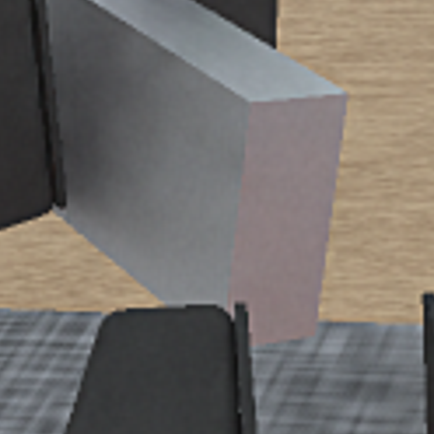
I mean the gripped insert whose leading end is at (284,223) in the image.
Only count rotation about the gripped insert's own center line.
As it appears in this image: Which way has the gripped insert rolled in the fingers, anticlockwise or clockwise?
clockwise

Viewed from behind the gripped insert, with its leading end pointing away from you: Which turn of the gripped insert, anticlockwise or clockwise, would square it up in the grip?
clockwise

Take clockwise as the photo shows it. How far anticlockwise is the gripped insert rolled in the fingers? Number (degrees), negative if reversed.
-12
